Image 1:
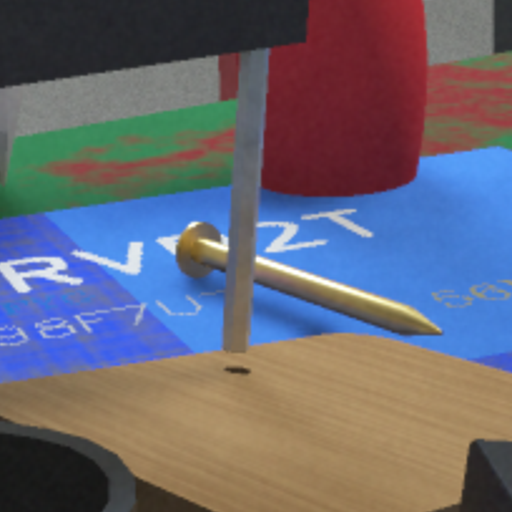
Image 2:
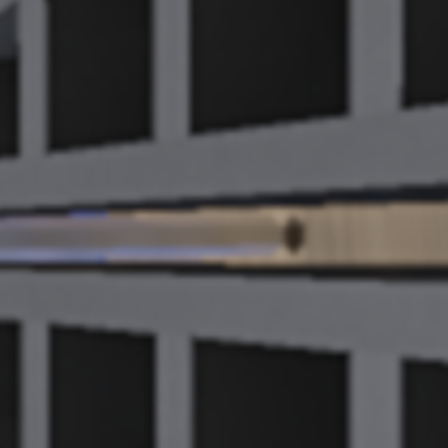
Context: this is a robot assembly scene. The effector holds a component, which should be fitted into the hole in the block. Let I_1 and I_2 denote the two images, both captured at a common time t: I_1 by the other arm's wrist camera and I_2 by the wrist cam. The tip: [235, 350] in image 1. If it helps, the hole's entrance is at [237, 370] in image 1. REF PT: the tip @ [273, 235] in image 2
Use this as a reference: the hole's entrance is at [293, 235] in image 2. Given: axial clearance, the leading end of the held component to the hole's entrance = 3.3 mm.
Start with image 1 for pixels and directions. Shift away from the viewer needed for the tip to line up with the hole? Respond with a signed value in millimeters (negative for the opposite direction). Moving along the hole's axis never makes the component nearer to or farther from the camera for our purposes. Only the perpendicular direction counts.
+0.6
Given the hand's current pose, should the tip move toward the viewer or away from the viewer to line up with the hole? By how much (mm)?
away, 0.6 mm
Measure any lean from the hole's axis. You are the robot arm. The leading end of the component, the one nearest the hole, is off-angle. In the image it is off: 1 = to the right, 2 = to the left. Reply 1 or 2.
1
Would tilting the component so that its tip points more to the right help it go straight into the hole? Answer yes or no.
no
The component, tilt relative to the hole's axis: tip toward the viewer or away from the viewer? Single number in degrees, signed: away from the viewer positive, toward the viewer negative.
+2
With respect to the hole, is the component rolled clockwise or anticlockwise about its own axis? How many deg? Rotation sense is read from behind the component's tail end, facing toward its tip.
Hard to tell from this view: somewhere between 11° clockwise and 19° anticlockwise. I'd look again from closer, or from another side.
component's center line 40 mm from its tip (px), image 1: [252, 92]
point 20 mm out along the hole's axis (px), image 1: [249, 243]
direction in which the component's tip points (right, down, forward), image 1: [-0.05, 0.98, 0.17]
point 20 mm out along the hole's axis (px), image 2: [139, 238]
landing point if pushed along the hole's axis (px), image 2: [298, 235]
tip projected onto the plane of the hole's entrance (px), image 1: [233, 370]
